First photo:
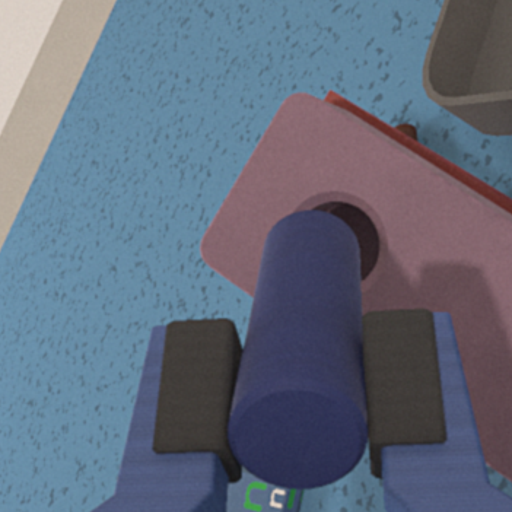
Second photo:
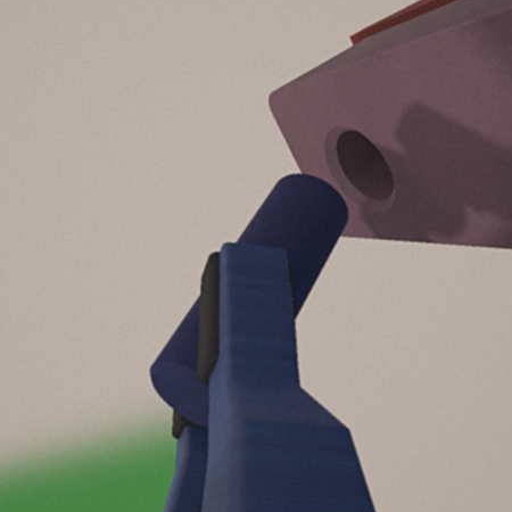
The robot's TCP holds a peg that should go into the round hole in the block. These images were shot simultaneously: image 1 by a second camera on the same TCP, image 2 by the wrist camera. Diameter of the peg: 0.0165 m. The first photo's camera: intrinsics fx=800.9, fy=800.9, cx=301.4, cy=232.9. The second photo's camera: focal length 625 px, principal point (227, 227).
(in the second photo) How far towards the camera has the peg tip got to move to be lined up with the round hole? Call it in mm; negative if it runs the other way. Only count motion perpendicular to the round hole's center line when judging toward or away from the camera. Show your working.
The second photo: tip at (311, 203), round hole at (357, 170)
The first photo: tip at (311, 251), round hole at (333, 246)
Let g be the gap along the axis, d the offset away from the second photo's camera, and s the offset downward in the second photo
s ≈ 0.4 mm
In the second photo it looks 11.2 mm out along the axis: 0.85 g + 0.53 d = 11.2
In the first photo it looks 4.0 mm out along the axis: 0.25 g + 0.82 d + 0.51 s = 4.0
Solving: g = 12.7 mm, d = 0.8 mm
So: 0.8
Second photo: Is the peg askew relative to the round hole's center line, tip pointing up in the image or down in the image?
Up
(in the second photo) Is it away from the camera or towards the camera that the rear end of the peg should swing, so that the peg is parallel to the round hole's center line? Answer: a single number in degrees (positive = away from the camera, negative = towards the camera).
19
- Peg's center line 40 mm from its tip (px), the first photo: (300, 394)
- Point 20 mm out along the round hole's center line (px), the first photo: (304, 253)
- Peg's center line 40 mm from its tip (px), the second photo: (218, 356)
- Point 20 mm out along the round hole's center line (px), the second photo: (284, 218)
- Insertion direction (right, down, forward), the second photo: [0.79, -0.51, 0.33]
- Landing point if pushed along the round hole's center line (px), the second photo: (357, 172)
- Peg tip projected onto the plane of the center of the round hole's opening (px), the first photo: (329, 246)
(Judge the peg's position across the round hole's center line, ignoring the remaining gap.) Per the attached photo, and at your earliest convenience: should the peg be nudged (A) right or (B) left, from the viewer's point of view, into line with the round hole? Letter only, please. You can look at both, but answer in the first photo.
A
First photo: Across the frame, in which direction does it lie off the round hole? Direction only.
left
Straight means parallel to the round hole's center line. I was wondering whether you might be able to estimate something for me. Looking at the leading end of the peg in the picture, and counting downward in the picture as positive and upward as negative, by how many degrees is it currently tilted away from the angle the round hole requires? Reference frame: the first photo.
-23°
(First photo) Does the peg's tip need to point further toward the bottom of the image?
Yes
